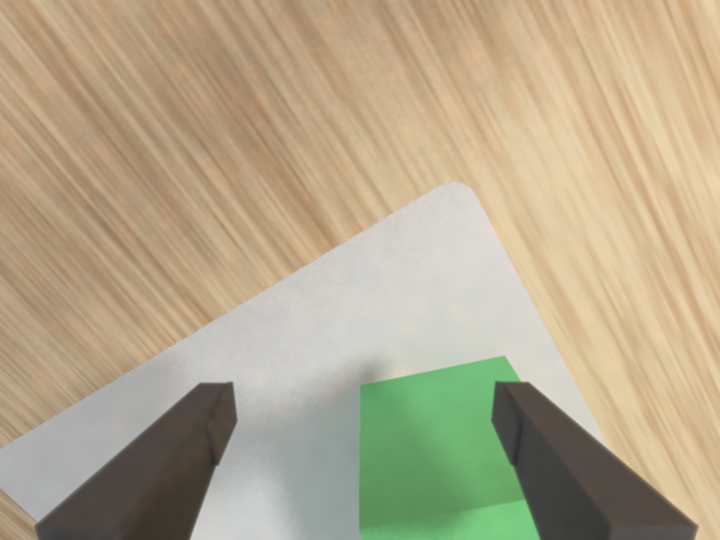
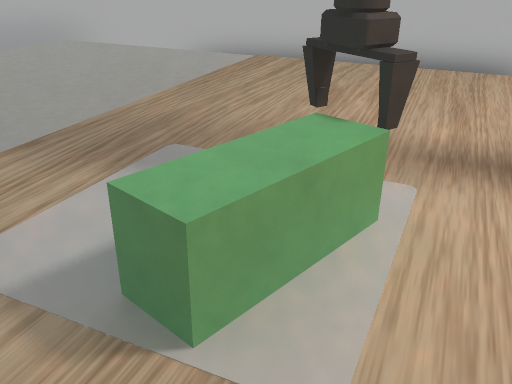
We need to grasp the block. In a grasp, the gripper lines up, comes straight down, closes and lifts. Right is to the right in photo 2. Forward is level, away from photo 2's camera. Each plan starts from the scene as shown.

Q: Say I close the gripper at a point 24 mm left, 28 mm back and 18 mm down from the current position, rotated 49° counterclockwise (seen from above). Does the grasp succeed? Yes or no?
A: No

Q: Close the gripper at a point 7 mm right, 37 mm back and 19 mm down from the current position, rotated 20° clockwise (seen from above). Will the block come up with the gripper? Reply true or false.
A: false

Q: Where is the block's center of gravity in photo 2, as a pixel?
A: [268, 204]

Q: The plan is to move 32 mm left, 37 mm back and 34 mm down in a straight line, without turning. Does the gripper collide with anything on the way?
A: Yes.
